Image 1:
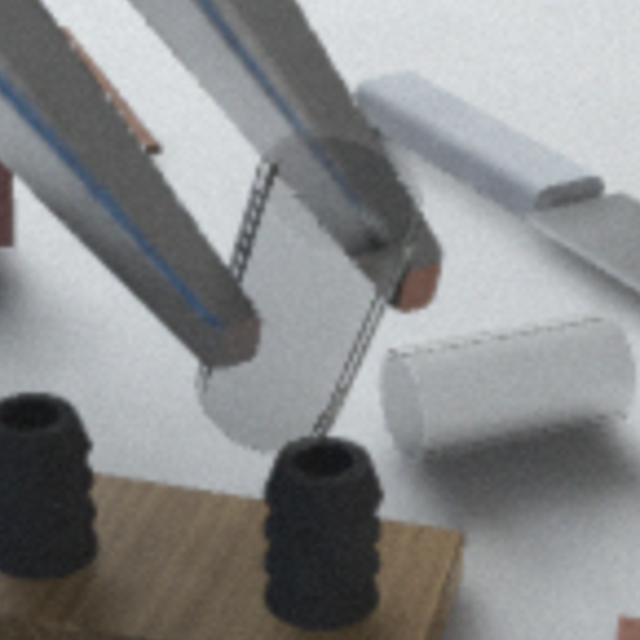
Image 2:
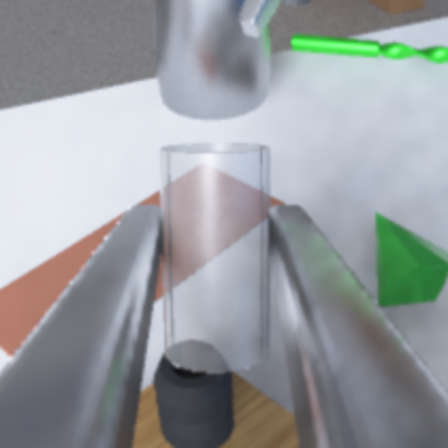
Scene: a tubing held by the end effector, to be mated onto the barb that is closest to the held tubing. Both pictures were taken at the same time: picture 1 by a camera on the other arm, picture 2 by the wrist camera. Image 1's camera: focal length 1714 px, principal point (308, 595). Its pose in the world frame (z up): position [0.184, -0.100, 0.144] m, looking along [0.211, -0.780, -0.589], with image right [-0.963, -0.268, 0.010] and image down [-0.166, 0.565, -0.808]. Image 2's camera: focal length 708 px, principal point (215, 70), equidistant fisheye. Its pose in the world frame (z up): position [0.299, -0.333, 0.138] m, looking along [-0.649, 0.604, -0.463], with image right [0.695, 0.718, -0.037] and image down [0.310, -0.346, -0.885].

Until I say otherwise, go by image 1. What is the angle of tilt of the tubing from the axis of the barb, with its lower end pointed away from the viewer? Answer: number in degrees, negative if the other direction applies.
25
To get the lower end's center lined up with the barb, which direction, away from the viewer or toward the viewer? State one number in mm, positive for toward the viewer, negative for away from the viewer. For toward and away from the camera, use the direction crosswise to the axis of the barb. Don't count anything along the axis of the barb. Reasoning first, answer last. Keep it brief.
Image 1: lower end at (267, 391), barb at (323, 460)
Image 2: lower end at (217, 353), barb at (191, 363)
Let g be the gap along the axis, d the offset away from image 1's camera, and s the offset to the right in image 1
s ≈ -7.0 mm
In image 1 it looks 8.4 mm out along the axis: 0.85 g + 0.52 d + 0.01 s = 8.4
In image 2 it looks 1.4 mm out along the axis: 0.63 g - 0.63 d + 0.46 s = 1.4
Solving: g = 9.0 mm, d = 1.6 mm
So: 1.6
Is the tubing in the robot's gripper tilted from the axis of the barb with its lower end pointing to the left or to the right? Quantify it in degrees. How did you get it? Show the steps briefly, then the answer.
Lower end at (267, 391)
30 mm back along its center line: (325, 236)
If it were straight, that would be at (266, 160)
The difference has a component of 59.0 px to the right
At about 8.94 px/mm, that's 59.0 / 8.94 = 6.6 mm
Its back end leans asin(6.6 / 30) = 13° that way, so its lower end points to the left
So: 13° left
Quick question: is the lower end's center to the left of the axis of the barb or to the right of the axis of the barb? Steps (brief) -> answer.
Lower end at (267, 391), barb at (323, 460)
Gap along the axis ≈ 9.0 mm
Pushed straight on, it lands at (268, 453)
Its miss has a component of 55.4 px to the left
Scale that way ≈ 7.86 px/mm
Offset = 55.4 / 7.86 = 7.0 mm
So: left
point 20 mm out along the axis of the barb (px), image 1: (326, 317)
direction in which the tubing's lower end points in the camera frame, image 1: [-0.23, 0.46, 0.86]
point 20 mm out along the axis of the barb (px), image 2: (184, 291)
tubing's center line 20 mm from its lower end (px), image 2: (216, 245)
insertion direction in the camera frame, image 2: [0.04, 0.89, 0.46]
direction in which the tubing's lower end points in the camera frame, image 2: [0.01, 1.00, -0.01]
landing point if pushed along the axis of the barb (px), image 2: (219, 382)
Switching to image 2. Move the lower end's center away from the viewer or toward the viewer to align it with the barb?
away
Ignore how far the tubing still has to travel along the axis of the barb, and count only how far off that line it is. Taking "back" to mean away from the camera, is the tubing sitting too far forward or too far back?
too far forward
